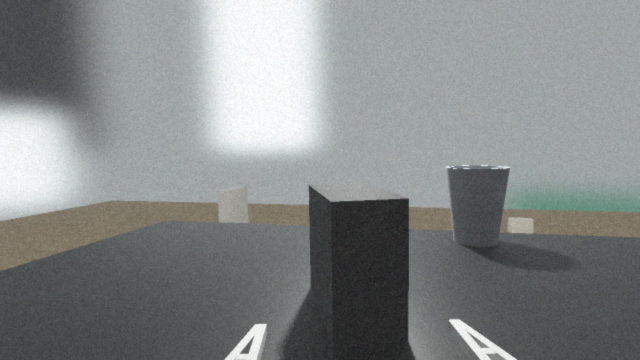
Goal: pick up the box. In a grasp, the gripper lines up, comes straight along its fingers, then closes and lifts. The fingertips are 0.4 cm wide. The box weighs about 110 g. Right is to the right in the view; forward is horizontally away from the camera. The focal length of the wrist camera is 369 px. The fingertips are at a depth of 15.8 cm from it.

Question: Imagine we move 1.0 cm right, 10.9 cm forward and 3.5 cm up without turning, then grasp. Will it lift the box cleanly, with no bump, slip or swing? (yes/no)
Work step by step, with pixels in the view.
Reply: Open fingertips: (300, 207) and (409, 204)
Their height above the table: 8.0 cm
Way in: clear.
The fingers overlap it by 4.6 cm from their tips.
Width at the pads: 5.3 cm
Once gripped, the pads press on it head-on.
Weight: about 110 g
Center of mass: (350, 250)
The pads can hold that.
Answer: yes

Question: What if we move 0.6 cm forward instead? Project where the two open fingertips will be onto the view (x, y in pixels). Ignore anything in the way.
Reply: (268, 322) and (443, 318)
